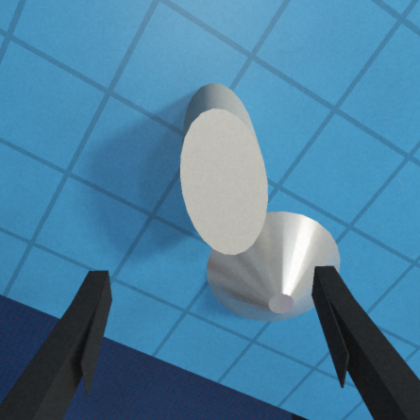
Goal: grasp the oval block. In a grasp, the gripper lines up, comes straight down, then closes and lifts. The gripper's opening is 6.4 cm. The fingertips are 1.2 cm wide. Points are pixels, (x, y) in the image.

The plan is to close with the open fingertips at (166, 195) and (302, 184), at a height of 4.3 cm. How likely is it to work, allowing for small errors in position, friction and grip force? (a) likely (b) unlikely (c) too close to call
c
